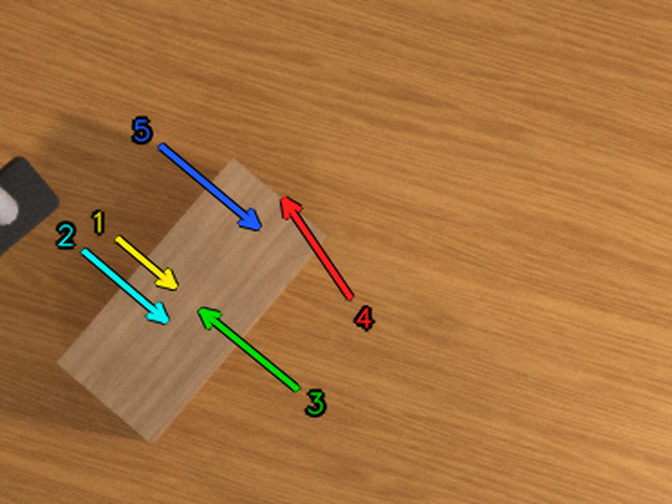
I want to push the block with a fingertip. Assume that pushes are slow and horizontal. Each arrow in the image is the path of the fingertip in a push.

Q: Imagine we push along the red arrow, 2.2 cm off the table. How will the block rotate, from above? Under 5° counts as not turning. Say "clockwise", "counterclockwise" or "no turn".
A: counterclockwise
